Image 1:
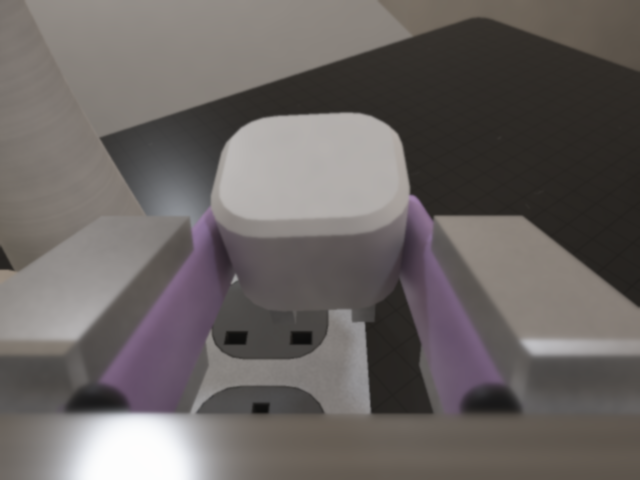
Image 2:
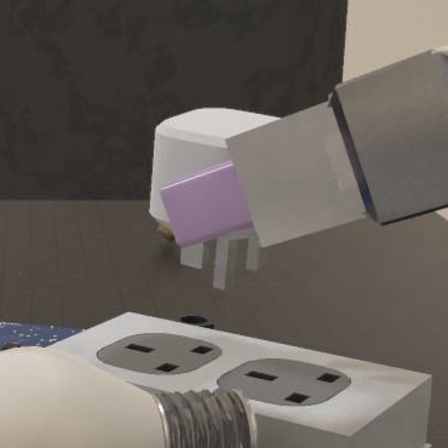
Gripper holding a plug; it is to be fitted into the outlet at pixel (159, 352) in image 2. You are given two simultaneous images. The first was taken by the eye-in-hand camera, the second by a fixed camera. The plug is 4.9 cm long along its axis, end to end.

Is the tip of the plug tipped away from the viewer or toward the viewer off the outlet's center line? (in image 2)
Away

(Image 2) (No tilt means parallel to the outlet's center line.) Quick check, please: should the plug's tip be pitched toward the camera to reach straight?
Yes

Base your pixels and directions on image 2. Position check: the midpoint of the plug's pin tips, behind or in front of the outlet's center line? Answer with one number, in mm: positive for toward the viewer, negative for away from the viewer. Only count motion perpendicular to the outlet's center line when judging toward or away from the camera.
-12

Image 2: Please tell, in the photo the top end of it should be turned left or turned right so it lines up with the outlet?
left

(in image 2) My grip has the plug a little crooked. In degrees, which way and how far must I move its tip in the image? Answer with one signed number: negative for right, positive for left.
-2°

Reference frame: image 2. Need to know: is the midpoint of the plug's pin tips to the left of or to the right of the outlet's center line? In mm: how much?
Right, 16 mm

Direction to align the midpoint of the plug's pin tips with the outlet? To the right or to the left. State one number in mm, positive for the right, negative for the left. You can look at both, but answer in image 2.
-16
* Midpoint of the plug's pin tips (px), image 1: (324, 289)
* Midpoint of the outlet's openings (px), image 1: (271, 314)
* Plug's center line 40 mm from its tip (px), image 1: (313, 192)
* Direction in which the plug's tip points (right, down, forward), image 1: [0.05, 0.64, 0.77]
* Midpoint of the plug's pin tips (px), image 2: (213, 270)
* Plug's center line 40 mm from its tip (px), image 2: (224, 151)
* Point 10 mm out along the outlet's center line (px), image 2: (160, 323)
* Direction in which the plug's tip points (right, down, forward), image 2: [-0.02, 0.93, 0.36]
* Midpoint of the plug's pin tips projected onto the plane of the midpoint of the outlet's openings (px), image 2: (210, 343)
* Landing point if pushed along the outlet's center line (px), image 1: (324, 334)

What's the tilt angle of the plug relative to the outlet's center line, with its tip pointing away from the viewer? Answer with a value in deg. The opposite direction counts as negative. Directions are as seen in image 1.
4
